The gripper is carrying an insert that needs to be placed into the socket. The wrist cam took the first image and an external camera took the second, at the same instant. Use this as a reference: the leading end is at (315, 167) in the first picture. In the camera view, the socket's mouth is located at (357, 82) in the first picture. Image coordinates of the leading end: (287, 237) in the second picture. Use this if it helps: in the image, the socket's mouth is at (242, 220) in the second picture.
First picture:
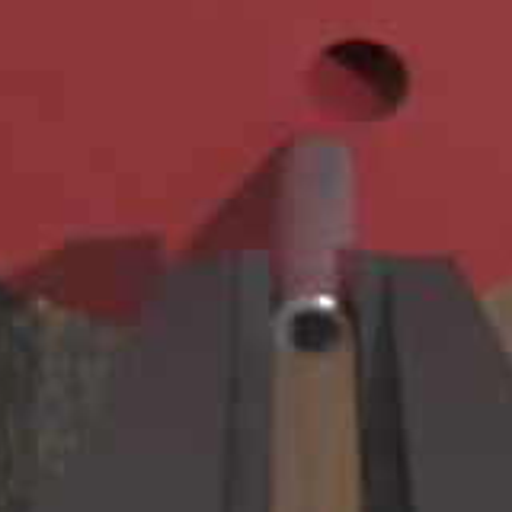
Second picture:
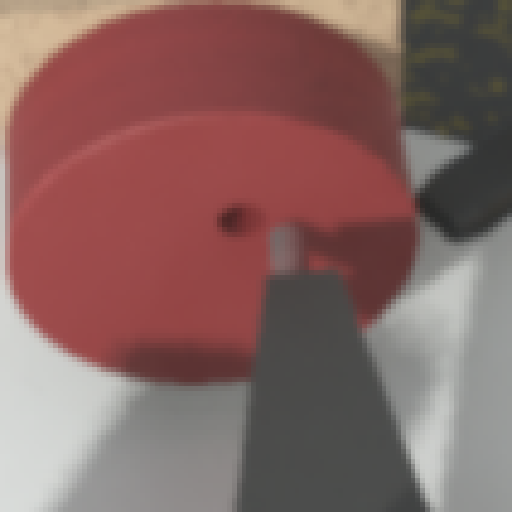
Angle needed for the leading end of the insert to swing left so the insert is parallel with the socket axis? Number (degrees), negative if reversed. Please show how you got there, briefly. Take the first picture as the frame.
Leading end at (315, 167)
20 mm back along its center line: (311, 327)
If it were straight, that would be at (311, 327)
The difference has a component of 0.0 px right
At about 13.0 px/mm, that's 0.0 / 13.0 = 0.0 mm
Its tail end leans asin(0.0 / 20) = 0° that way
So: 0
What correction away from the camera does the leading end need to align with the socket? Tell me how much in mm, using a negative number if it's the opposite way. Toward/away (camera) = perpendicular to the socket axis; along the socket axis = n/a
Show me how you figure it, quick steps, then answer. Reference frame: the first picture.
The first picture: leading end at (315, 167), socket at (357, 82)
The second picture: leading end at (287, 237), socket at (242, 220)
Let g be the gap along the axis, d the offset away from the first picture's camera, and s the offset to the right in the first picture
s ≈ -3.6 mm
In the first picture it looks 7.4 mm out along the axis: 0.56 g + 0.83 d + 0.02 s = 7.4
In the second picture it looks 3.8 mm out along the axis: 0.76 g + 0.01 d - 0.65 s = 3.8
Solving: g = 1.8 mm, d = 7.8 mm
So: -7.8
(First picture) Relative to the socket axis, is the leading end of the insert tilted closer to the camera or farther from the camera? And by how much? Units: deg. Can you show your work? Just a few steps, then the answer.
Leading end at (315, 167)
20 mm back along its center line: (311, 327)
If it were straight, that would be at (311, 327)
The difference has a component of 0.0 px closer to the camera
At about 9.36 px/mm, that's 0.0 / 9.36 = 0.0 mm
Its tail end leans asin(0.0 / 20) = 0° that way
So: 0°
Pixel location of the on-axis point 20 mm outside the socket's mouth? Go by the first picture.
(359, 234)
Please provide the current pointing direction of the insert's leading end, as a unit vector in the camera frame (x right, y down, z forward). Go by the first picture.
[0.01, -0.63, 0.78]
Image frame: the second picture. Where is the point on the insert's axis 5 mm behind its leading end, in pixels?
(289, 258)
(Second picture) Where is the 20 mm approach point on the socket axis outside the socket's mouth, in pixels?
(251, 307)
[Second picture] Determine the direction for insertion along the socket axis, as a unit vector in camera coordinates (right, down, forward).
[-0.10, -0.67, 0.74]
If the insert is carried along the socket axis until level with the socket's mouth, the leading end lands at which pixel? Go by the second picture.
(286, 229)
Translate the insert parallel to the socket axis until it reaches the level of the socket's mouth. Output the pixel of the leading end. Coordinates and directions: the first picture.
(315, 155)
